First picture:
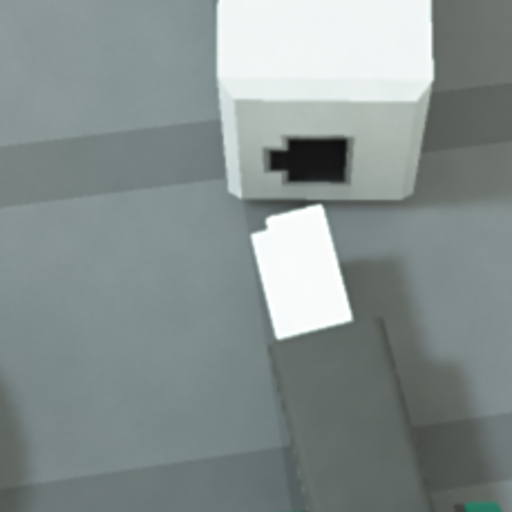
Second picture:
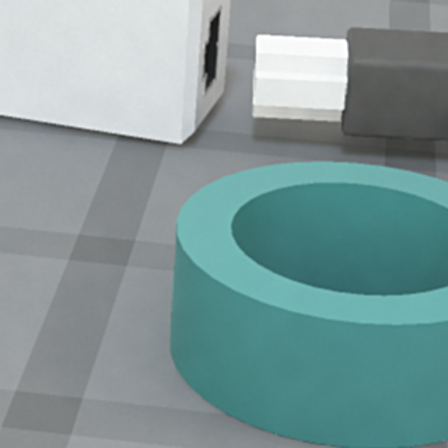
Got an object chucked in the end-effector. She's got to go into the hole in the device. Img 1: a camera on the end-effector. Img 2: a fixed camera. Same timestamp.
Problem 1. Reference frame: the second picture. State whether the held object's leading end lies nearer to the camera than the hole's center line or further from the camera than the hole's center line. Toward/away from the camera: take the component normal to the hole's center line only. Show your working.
The second picture: tip at [254, 76], hole at [212, 50]
The first picture: tip at [298, 230], hole at [317, 160]
Let g be the gap along the axis, d the offset away from the second picture's camera, and s the offset downward in the second picture
s ≈ 3.1 mm
In the second picture it looks 7.5 mm out along the axis: 0.98 g + 0.22 d = 7.5
In the first picture it looks -2.3 mm across the axis (right is positive): 0.93 d - 0.37 s = -2.3
Solving: g = 7.9 mm, d = -1.2 mm
So: Nearer

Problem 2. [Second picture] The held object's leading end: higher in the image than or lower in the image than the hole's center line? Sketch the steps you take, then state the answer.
Tip at [254, 76], hole at [212, 50]
Gap along the axis ≈ 7.9 mm
Pushed straight in, it lands at [208, 69]
Its miss has a component of 18.9 px toward the bottom of the picture
Scale that way ≈ 6.07 px/mm
Offset = 18.9 / 6.07 = 3.1 mm
So: Lower

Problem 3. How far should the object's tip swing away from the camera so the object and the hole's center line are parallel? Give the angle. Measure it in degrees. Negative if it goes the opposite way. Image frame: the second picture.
12

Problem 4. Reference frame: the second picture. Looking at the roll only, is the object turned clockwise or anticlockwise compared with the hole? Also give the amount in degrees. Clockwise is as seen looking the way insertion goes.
Anticlockwise, 6°

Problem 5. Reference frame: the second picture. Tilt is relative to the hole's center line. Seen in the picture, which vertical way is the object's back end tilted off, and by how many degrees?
Up, 5°

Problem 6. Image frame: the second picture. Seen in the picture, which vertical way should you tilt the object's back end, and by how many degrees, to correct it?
Down, 5°
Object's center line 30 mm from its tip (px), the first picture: [359, 466]
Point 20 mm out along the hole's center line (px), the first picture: [318, 318]
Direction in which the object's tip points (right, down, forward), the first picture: [-0.25, -0.93, 0.27]
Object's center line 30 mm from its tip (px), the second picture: [435, 86]
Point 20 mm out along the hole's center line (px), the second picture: [329, 67]
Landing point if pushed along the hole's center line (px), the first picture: [298, 169]

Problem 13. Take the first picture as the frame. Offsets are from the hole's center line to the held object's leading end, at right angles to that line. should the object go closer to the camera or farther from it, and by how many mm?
closer to the camera, 2.5 mm
